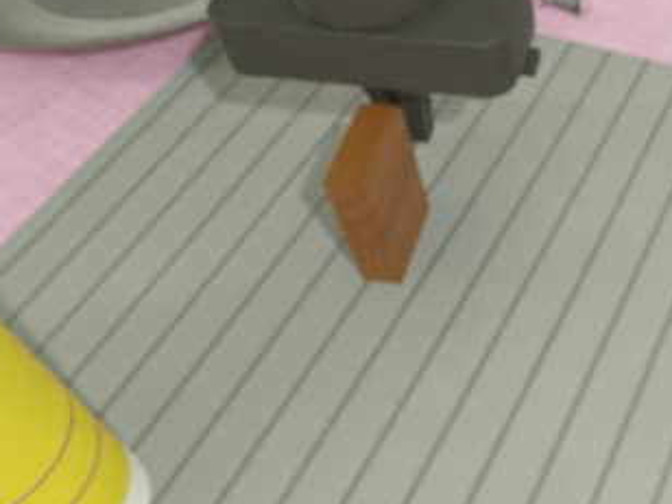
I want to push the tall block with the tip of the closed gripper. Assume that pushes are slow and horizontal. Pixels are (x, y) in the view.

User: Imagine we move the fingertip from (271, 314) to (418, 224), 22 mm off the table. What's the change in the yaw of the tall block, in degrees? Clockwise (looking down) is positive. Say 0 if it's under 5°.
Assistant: -33
